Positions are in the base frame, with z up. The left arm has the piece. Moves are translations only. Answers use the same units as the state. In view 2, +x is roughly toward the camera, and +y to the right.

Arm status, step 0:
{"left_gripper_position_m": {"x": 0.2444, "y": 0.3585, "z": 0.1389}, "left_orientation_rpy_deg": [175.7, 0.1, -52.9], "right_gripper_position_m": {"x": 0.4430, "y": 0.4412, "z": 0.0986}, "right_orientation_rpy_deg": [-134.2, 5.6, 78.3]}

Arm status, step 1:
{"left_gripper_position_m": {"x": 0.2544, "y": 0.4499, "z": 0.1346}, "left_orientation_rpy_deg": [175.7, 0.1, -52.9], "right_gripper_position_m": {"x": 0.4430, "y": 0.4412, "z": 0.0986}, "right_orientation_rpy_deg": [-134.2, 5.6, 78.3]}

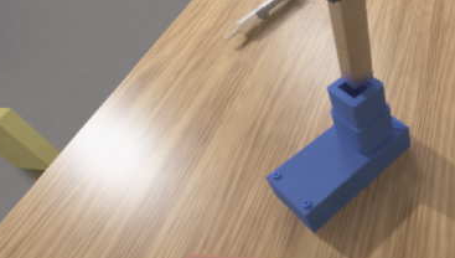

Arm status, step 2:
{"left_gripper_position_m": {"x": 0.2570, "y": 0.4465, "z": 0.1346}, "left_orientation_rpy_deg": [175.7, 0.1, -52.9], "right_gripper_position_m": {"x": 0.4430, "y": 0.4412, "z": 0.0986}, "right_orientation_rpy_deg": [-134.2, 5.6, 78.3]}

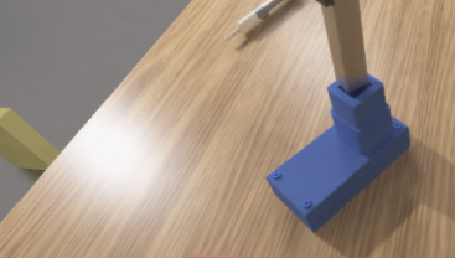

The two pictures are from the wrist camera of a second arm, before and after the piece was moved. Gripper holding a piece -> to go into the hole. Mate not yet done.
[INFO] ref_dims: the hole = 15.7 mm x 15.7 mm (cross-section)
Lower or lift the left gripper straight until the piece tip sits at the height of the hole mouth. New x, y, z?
{"x": 0.2570, "y": 0.4465, "z": 0.1311}
